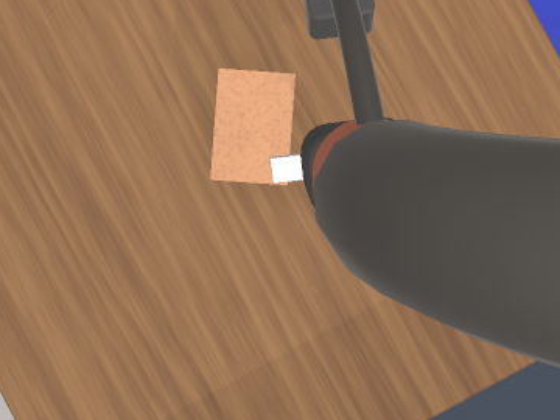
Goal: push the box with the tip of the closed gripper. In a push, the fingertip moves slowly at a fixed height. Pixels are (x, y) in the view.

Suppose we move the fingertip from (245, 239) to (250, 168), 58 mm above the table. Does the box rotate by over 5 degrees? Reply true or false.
false

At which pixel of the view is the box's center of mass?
(254, 129)
